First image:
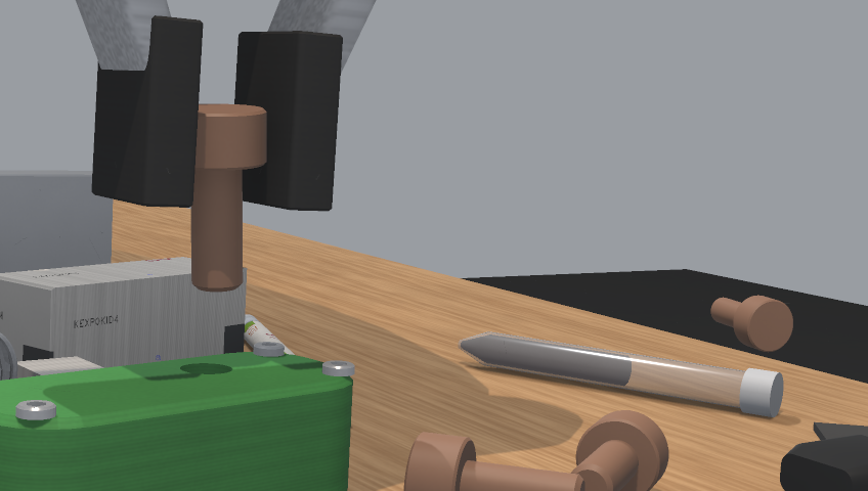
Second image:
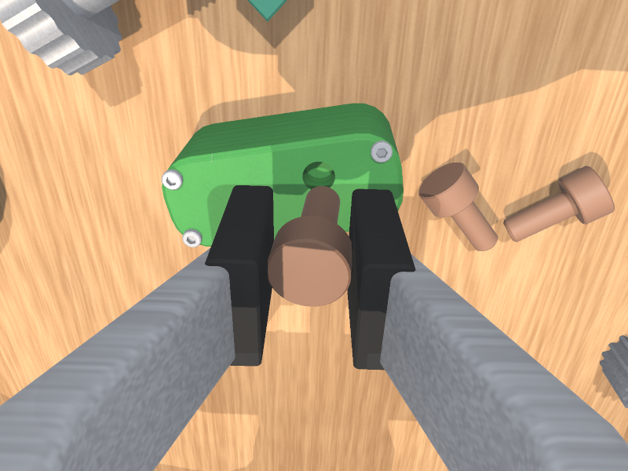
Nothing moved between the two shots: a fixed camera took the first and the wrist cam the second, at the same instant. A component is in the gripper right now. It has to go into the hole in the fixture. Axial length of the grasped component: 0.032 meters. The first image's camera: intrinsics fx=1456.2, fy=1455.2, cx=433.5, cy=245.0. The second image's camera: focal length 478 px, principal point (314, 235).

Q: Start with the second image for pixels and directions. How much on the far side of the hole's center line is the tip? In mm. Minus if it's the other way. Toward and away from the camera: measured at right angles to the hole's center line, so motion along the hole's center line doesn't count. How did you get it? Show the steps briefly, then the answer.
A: The second image: tip at (323, 199), hole at (318, 176)
The first image: tip at (217, 287), hole at (206, 368)
Let g be the gap along the axis, d the offset away from the second image's camera, and s the offset to the right in the second image
s ≈ 1.6 mm
In the second image it looks 6.0 mm out along the axis: 0.41 g + 0.91 d - 0.01 s = 6.0
In the first image it looks 14.7 mm out along the axis: 0.98 g - 0.19 d + 0.09 s = 14.7
Solving: g = 14.8 mm, d = -0.1 mm
So: -0.1

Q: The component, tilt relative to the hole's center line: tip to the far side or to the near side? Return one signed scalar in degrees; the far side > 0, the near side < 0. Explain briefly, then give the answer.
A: If it were straight, the component would be seen about 27° from end-on
It's seen about 30° from end-on
Its back end leans 30 - 27 = 3° to the far side, so its tip points to the near side
So: -3

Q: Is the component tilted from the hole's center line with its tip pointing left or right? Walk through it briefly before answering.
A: Tip at (323, 199)
30 mm back along its center line: (309, 268)
If it were straight, that would be at (319, 264)
The difference has a component of 10.0 px left
At about 4.72 px/mm, that's 10.0 / 4.72 = 2.1 mm
Its back end leans asin(2.1 / 30) = 4° that way, so its tip points right
So: Right

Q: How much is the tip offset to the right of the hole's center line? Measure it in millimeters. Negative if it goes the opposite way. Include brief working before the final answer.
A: Tip at (323, 199), hole at (318, 176)
Gap along the axis ≈ 14.8 mm
Pushed straight in, it lands at (324, 176)
Its miss has a component of 5.6 px right
Scale that way ≈ 3.44 px/mm
Offset = 5.6 / 3.44 = 1.6 mm
So: +1.6

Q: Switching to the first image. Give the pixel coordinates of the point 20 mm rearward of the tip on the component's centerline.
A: (216, 178)

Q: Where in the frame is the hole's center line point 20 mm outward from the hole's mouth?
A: (210, 259)

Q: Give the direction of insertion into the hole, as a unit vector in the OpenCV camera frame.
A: [-0.06, 0.99, 0.12]

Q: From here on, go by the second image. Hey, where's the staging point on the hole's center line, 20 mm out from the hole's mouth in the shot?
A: (316, 209)

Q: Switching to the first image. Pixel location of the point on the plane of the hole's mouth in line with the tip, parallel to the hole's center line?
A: (214, 367)
